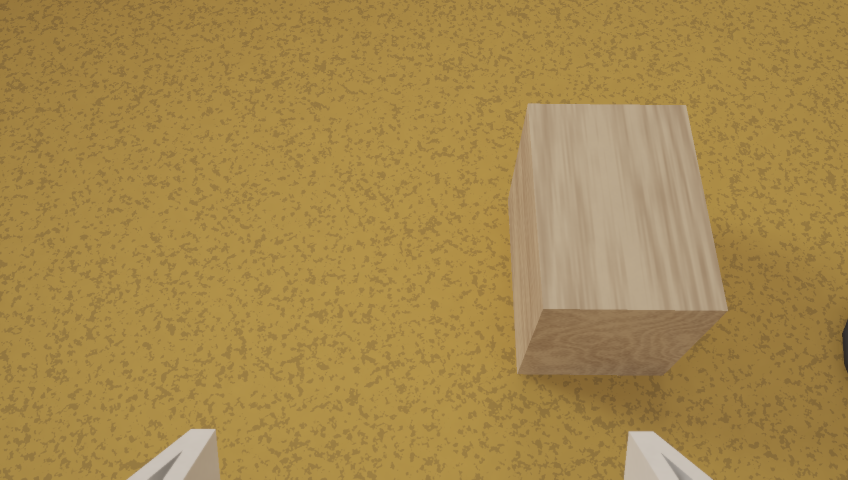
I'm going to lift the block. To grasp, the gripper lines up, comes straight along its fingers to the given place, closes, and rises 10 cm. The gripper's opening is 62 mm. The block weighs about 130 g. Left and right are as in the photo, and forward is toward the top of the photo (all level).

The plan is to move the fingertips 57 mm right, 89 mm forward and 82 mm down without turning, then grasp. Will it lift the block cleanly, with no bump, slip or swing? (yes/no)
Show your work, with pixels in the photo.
Open fingertips: (504, 218) and (702, 219)
Their height above the table: 46 mm
Way in: clear.
The fingers overlap it by 24 mm from their tips.
Width at the pads: 50 mm
Once gripped, the pads press on it head-on.
Weight: about 130 g
Center of mass: (598, 245)
The pads can hold that.
Answer: yes

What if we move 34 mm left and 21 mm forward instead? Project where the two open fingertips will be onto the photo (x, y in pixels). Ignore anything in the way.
(31, 327) and (404, 329)

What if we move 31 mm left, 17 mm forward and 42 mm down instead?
(135, 415) and (422, 417)

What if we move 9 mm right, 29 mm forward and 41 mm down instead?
(322, 362) and (602, 364)
